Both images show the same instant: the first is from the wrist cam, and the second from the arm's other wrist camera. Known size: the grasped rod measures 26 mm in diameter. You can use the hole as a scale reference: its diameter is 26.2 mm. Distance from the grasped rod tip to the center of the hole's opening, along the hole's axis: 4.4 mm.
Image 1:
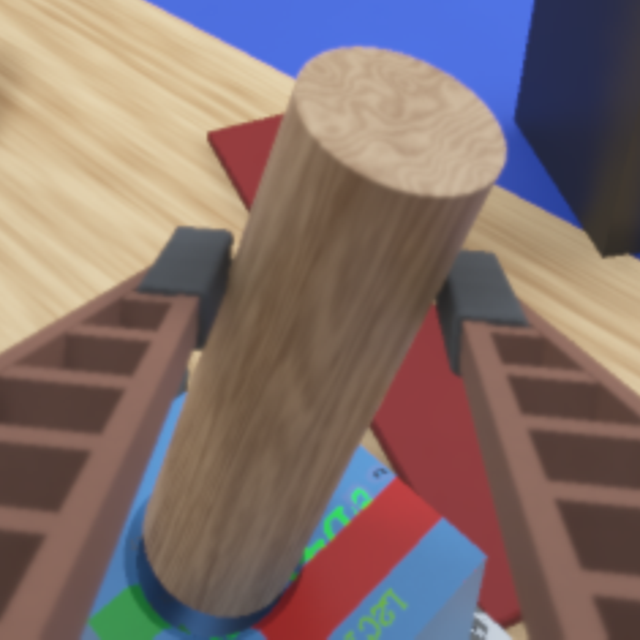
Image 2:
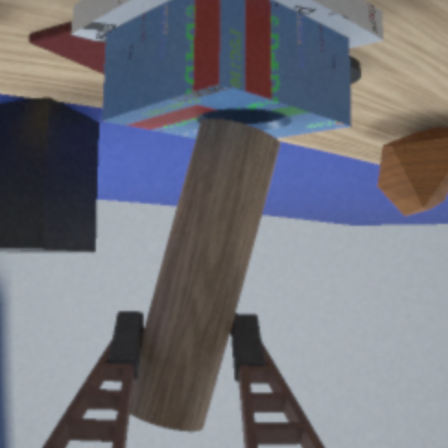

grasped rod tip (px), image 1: (221, 533)
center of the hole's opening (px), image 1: (214, 547)
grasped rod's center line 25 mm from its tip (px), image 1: (259, 444)
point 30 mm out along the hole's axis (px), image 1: (212, 432)
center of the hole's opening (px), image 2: (243, 120)
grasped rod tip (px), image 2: (240, 133)
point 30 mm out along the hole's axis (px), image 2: (242, 215)
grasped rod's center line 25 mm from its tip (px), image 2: (219, 210)
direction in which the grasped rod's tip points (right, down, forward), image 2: [0.26, -0.96, -0.05]
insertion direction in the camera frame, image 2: [0.02, -1.00, -0.06]
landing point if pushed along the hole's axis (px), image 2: (240, 120)
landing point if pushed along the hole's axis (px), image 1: (221, 548)
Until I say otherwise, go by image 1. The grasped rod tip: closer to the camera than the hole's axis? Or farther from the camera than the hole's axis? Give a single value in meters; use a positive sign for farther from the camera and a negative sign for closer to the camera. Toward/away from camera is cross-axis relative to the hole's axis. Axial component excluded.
-0.0002
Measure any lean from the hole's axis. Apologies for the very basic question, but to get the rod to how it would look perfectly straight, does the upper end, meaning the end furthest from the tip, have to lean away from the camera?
Yes
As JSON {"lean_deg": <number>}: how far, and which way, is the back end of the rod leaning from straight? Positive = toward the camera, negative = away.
{"lean_deg": 3}
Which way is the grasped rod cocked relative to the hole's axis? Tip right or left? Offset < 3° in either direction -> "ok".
left
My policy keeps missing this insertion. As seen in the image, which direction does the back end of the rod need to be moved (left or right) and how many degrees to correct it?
Left, 14 degrees
